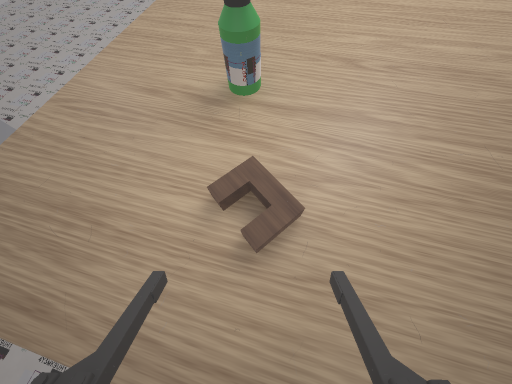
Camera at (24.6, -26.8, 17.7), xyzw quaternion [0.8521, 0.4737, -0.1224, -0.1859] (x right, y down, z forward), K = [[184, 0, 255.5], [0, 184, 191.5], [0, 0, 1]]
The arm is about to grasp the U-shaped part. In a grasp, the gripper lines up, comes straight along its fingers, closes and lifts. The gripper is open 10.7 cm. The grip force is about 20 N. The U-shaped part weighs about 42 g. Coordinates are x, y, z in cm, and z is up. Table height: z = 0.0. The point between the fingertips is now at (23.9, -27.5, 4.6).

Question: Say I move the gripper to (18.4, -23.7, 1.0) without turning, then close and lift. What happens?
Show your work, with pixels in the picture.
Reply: Open fingertips: (201, 203) and (309, 202)
Their height above the table: 1.0 cm
Way in: clear.
The fingers overlap it by 2.6 cm from their tips.
Width at the pads: 8.3 cm
Once gripped, the pads press on it head-on.
Weight: about 42 g
Center of mass: (257, 199)
The pads can hold that.
Answer: It's held firmly, and lifts cleanly.
